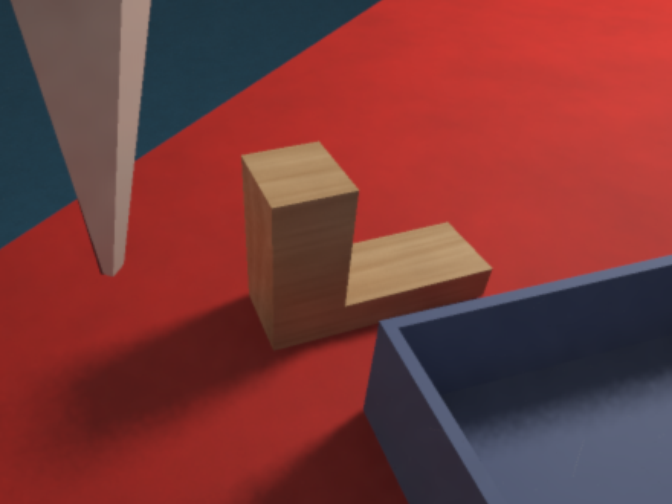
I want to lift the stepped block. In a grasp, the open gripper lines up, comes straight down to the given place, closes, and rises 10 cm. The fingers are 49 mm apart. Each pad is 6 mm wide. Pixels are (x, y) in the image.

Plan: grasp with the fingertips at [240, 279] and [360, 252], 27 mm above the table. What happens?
It's held firmly, and lifts cleanly.
